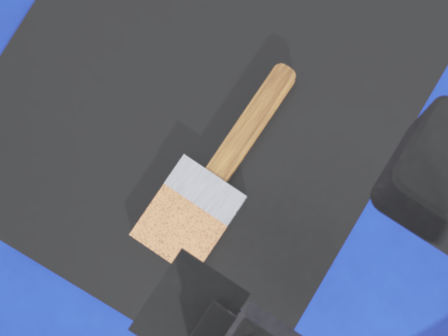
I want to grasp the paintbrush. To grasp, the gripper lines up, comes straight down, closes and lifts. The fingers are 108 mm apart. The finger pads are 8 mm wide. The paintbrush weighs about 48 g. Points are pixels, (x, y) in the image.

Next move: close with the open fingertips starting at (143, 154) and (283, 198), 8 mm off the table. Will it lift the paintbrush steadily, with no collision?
Yes
